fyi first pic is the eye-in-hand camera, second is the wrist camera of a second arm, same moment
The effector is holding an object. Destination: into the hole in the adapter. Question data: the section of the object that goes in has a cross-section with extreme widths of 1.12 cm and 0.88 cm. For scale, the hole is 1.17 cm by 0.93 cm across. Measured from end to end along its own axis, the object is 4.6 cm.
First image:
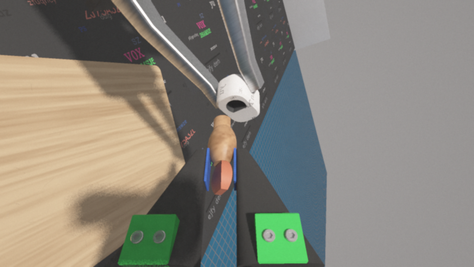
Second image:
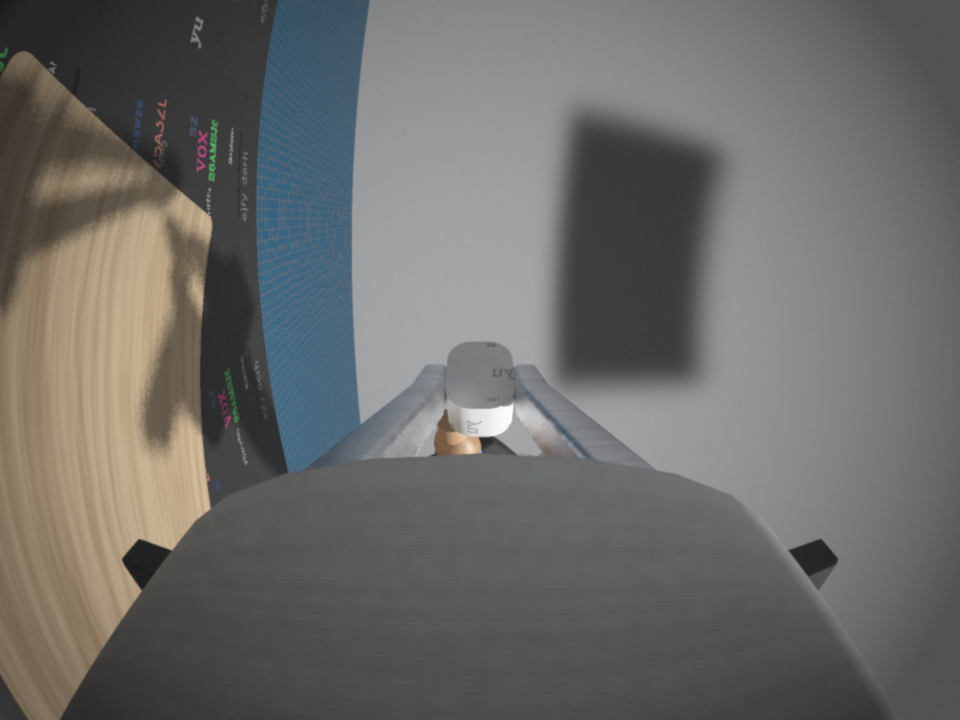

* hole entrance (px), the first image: (236,106)
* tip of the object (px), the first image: (222,120)
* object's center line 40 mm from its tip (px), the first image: (221,181)
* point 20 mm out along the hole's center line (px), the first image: (234,134)
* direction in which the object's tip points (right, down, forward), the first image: [-0.02, -0.82, 0.57]
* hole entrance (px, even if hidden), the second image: (482,411)
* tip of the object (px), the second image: (451,419)
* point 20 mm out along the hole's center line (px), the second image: (481,442)
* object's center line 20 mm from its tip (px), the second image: (457,448)
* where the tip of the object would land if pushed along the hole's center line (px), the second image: (450,409)
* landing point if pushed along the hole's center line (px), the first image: (223,113)
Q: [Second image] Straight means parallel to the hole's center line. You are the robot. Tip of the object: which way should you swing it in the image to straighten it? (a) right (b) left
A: a
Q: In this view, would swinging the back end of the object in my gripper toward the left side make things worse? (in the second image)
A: No
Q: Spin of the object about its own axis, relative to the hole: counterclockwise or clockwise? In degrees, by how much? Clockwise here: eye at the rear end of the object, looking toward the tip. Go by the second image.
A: counterclockwise, 29°
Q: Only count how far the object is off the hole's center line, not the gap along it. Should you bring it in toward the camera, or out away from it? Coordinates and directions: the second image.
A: In toward the camera
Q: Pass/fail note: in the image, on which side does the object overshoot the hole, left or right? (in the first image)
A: Left
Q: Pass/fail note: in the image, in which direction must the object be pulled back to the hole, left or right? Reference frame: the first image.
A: Right
